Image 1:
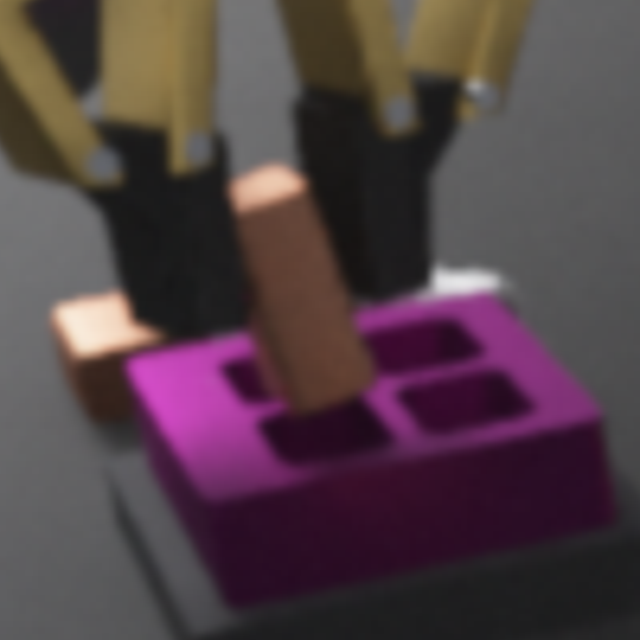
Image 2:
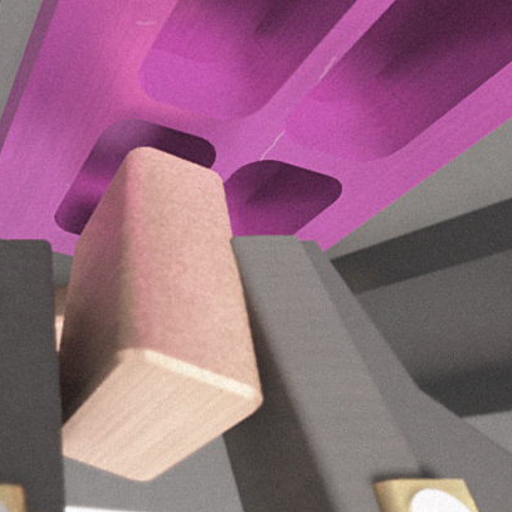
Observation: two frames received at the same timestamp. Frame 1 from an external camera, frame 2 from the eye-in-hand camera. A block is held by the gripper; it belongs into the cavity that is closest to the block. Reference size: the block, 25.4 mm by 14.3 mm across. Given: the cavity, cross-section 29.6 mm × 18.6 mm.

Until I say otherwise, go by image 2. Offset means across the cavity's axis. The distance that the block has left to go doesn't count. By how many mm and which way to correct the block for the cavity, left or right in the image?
1.8 mm left
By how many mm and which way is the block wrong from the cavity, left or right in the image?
1.8 mm right
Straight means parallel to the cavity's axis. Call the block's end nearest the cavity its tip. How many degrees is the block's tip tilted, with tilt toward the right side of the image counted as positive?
5.0°
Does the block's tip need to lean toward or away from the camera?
It needs to lean toward the camera.
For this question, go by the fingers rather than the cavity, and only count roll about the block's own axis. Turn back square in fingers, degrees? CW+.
-18.1°
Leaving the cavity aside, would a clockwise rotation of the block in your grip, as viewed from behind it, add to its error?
Yes
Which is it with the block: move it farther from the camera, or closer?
Move it farther from the camera, 0.7 mm.
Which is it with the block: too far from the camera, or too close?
Too close to the camera, 0.7 mm.
